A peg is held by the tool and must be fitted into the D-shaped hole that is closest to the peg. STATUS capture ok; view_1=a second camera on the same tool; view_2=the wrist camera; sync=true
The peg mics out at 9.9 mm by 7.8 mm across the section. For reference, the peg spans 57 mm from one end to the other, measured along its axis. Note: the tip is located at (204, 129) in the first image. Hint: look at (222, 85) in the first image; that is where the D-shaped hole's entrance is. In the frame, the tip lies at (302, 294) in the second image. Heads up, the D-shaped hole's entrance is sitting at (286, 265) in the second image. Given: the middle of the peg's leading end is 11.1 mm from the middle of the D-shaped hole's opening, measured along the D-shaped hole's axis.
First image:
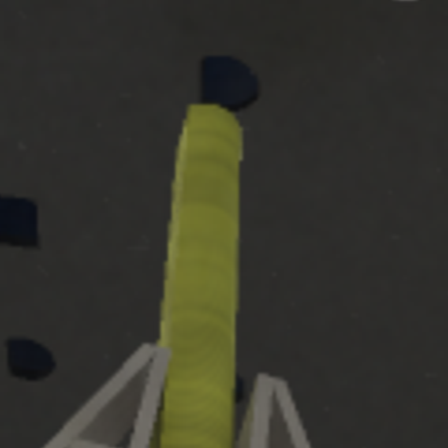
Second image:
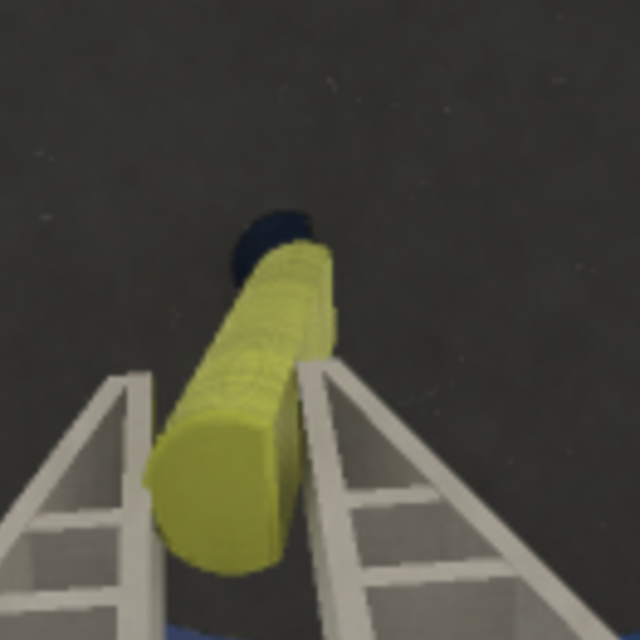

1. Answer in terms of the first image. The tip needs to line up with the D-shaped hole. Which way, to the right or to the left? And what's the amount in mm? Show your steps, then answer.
Tip at (204, 129), D-shaped hole at (222, 85)
Gap along the axis ≈ 11.1 mm
Pushed straight in, it lands at (218, 78)
Its miss has a component of 6.0 px to the left
Scale that way ≈ 6.95 px/mm
Offset = 6.0 / 6.95 = 0.9 mm
Answer: Right, 0.9 mm
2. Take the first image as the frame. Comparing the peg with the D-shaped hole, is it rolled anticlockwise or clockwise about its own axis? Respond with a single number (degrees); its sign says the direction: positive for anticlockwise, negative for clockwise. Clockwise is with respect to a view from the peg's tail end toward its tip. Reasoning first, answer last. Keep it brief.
Across its tip, its midline runs from (180, 125) to (227, 133)
Matched to the D-shaped hole, that would run from (179, 128) to (228, 130)
So it's rolled about 11° clockwise
Answer: -11
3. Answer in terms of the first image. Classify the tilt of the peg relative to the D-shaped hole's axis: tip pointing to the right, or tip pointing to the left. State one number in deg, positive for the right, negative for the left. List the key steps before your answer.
Tip at (204, 129)
30 mm back along its center line: (192, 308)
If it were straight, that would be at (154, 306)
The difference has a component of 36.8 px to the right
At about 8.89 px/mm, that's 36.8 / 8.89 = 4.1 mm
Its tail end leans asin(4.1 / 30) = 8° that way, so its tip points to the left
Answer: -8
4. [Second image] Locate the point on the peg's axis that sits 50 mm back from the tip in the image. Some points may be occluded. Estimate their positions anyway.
(241, 458)
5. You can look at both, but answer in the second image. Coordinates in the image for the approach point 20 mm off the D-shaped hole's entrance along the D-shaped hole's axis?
(298, 298)
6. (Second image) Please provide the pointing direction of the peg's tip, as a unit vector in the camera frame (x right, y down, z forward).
[0.13, -0.31, 0.94]
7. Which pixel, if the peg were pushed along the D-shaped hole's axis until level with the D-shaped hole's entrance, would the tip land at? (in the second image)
(295, 276)
